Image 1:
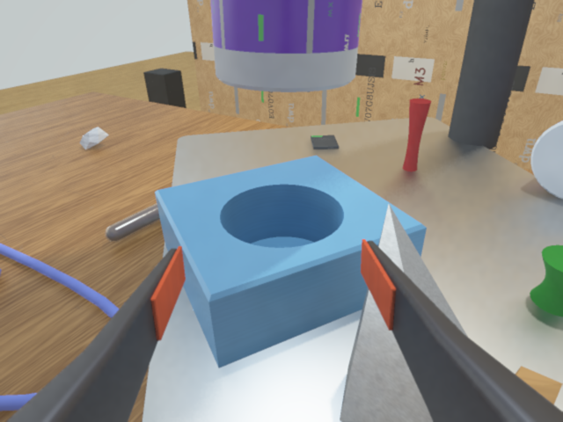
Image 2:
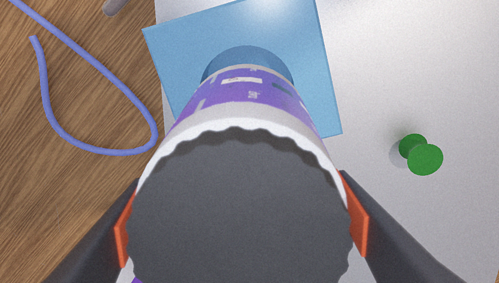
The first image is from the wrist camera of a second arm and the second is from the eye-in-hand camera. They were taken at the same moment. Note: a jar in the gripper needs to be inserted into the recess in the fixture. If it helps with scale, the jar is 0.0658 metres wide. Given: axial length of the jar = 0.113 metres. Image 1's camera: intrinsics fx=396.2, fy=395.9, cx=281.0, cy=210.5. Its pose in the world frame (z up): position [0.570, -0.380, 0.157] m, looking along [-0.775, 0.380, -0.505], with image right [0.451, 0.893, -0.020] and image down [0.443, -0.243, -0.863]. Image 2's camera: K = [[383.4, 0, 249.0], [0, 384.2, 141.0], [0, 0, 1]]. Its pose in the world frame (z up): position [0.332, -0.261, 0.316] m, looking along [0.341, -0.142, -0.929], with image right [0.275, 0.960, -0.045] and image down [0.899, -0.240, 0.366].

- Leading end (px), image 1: x=285, y=78
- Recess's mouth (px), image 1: x=281, y=211
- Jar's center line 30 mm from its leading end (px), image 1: x=286, y=7
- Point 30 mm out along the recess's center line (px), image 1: x=280, y=162
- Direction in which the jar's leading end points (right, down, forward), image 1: [-0.01, 0.88, 0.48]
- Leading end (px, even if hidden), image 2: x=246, y=123
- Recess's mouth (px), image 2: x=246, y=94
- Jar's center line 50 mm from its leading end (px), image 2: x=244, y=158
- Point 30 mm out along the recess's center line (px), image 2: x=244, y=105
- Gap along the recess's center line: 73 mm
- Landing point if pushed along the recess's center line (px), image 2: x=251, y=91
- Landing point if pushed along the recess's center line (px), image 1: x=287, y=209
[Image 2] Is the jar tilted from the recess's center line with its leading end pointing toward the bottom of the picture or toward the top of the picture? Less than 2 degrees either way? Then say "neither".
neither
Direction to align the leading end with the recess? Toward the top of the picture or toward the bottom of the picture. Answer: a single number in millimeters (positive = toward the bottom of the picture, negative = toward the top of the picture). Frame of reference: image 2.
+2
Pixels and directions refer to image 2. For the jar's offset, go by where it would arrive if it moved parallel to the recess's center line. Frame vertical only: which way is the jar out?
Toward the top
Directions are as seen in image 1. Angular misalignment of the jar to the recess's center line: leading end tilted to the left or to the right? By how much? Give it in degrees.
Left, 2 degrees
